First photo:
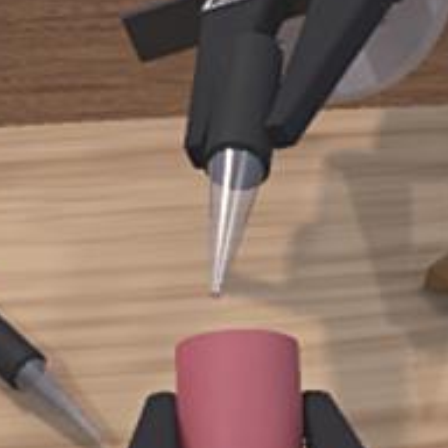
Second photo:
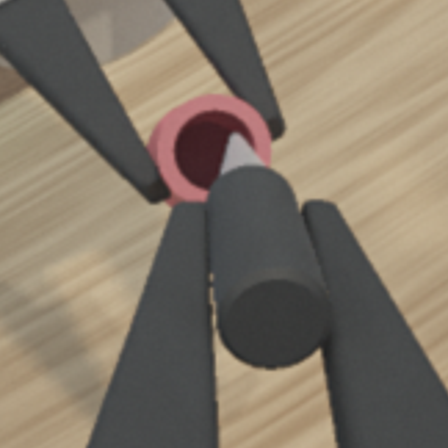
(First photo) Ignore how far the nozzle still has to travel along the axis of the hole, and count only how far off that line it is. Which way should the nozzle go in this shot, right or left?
It should go right.

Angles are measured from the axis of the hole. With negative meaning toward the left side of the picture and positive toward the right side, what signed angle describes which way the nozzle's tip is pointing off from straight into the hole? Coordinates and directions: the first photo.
-8°

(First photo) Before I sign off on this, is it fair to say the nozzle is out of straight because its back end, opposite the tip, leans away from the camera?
Yes

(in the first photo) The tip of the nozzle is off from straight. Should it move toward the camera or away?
away

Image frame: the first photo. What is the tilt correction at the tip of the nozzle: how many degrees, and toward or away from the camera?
19° away from the camera
